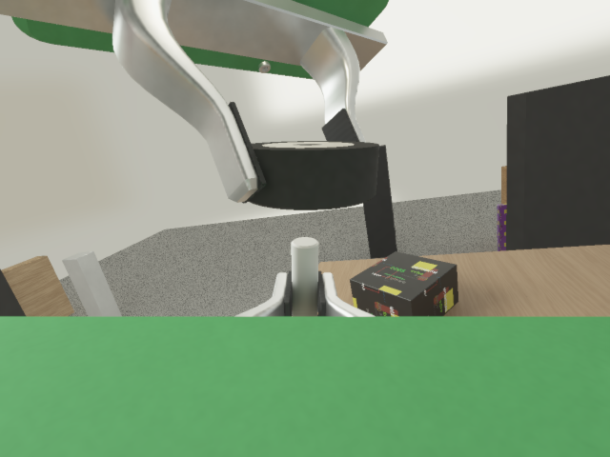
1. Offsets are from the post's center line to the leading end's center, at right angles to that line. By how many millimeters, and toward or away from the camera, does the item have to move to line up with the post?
5.0 mm toward the camera.
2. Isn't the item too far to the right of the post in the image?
Yes
